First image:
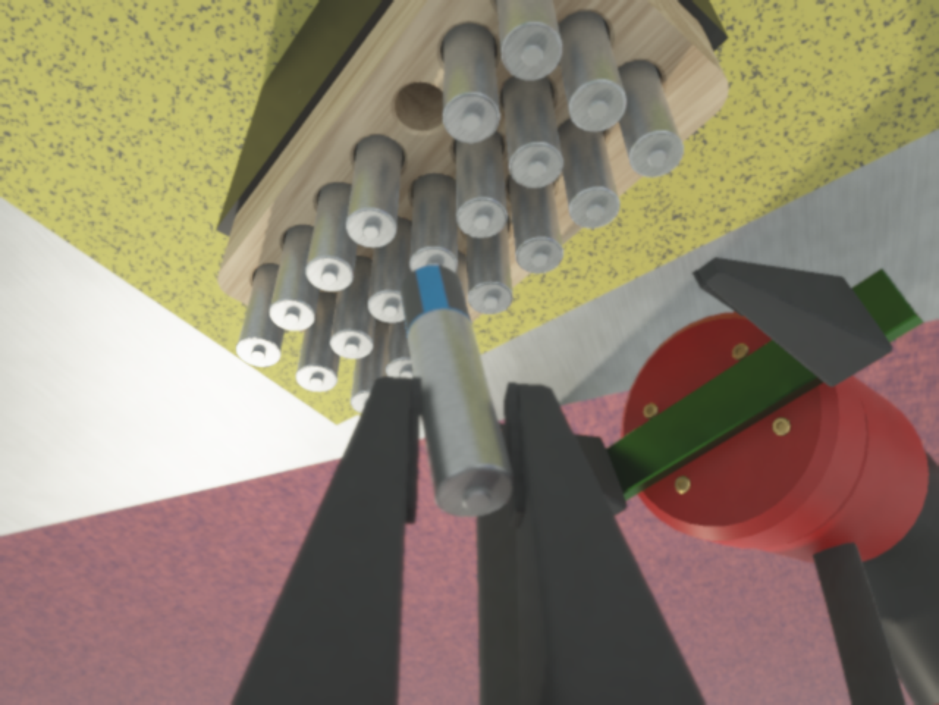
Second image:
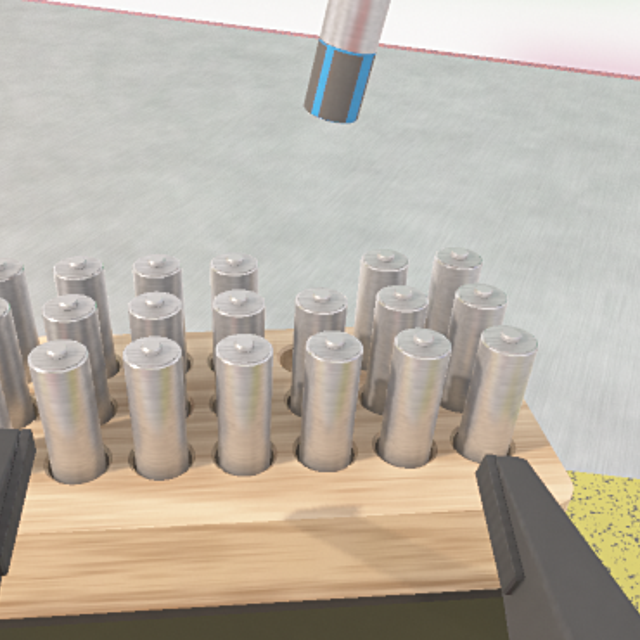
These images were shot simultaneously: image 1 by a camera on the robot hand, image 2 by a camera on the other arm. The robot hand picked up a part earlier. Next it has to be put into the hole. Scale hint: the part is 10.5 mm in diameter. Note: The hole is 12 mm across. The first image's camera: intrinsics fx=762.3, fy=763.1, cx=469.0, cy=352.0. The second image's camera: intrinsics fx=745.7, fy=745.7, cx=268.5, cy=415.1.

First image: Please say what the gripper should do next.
Tilt the part's back end 8.2° left and 7.2° away from the camera, pivoting on its tip. Move the part 3.0 mm left. Then guide it straight in.

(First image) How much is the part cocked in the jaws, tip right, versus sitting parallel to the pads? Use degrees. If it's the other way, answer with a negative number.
-7.9
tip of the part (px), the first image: [430, 289]
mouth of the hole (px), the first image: [421, 108]
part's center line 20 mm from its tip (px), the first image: [447, 367]
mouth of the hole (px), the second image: [304, 358]
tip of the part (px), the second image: [330, 113]
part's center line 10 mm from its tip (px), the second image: [344, 57]
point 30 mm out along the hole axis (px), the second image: [311, 241]
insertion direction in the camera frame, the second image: [-0.02, 0.78, 0.63]
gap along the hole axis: 57.0 mm
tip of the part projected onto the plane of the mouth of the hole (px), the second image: [312, 364]
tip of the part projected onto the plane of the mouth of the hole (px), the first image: [435, 110]
